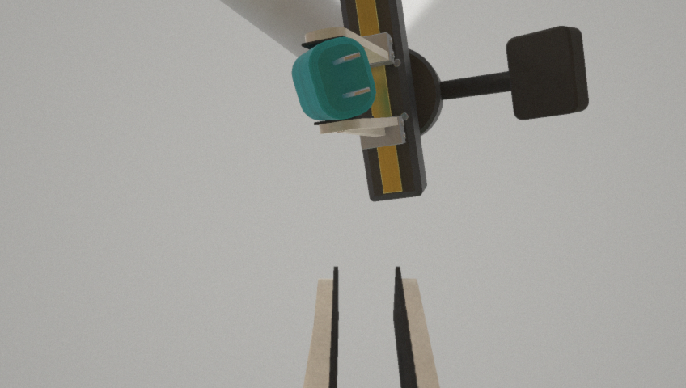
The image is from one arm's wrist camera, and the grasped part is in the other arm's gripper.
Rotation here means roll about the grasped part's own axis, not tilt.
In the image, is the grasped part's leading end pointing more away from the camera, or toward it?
toward
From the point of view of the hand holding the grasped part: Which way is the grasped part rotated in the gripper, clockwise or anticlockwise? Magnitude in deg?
9° clockwise
